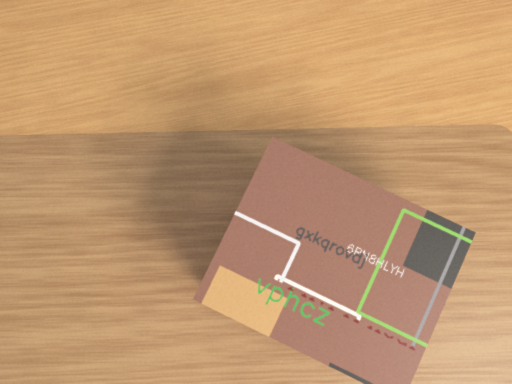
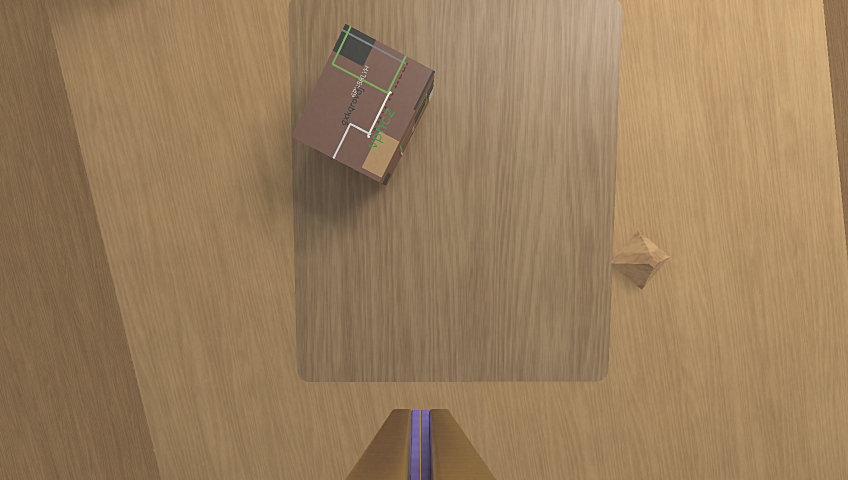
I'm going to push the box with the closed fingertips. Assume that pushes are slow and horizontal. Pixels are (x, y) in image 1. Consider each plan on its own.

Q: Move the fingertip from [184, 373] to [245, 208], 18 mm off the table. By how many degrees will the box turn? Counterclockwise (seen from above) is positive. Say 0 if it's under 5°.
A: -40

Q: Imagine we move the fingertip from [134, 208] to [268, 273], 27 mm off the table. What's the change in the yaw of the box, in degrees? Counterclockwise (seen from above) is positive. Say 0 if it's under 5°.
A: 20

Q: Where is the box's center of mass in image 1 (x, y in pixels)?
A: [325, 266]

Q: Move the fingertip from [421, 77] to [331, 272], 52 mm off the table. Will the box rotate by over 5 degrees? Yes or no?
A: No
